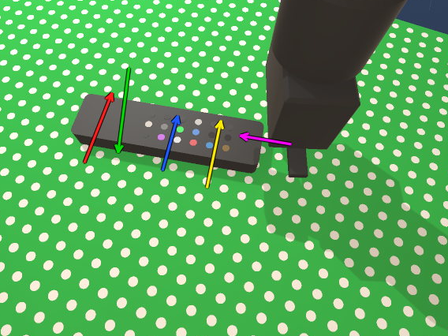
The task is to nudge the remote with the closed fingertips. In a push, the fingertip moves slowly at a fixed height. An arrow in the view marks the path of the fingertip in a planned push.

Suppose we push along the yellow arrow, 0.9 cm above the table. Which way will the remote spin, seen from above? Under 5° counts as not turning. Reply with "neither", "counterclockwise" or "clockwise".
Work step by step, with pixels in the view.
The push goes from (207, 187) to (220, 121).
In the view, it goes mostly up.
The center of mass is at (169, 132).
The push's line passes right of the center of mass.
Pushing up, right of the center of mass, turns it counterclockwise.
Answer: counterclockwise
